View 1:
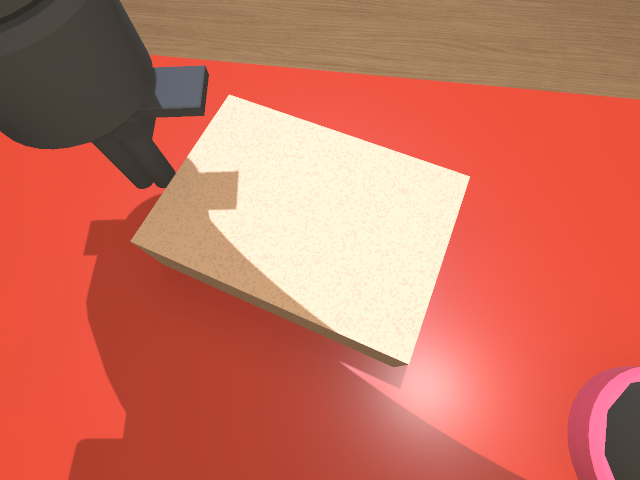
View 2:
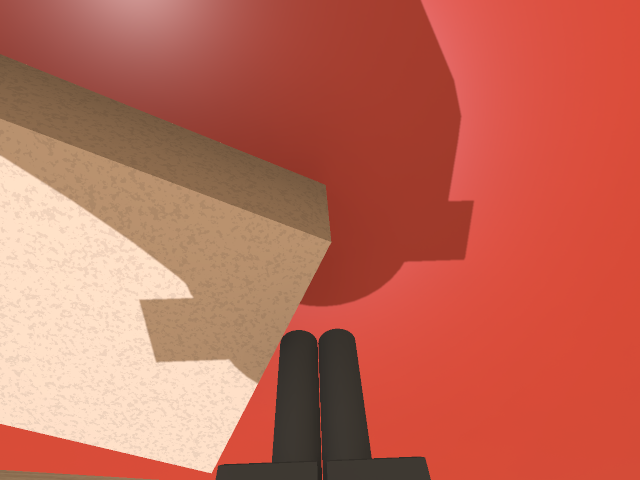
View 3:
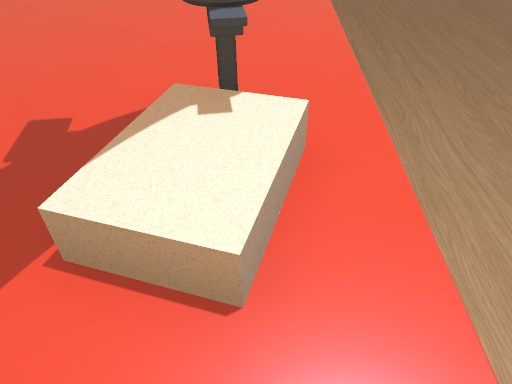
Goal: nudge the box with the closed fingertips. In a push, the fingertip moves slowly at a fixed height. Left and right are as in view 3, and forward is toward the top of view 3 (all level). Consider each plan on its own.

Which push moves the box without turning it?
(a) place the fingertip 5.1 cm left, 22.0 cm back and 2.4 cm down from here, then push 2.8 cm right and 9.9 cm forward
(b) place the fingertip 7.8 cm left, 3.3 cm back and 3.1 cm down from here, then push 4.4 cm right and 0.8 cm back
(a)
